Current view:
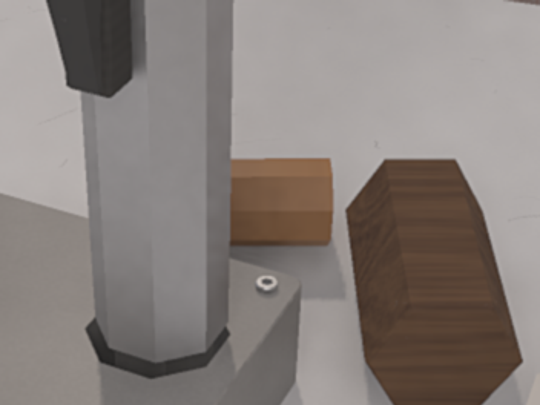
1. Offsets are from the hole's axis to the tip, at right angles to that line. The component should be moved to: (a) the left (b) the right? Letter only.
a
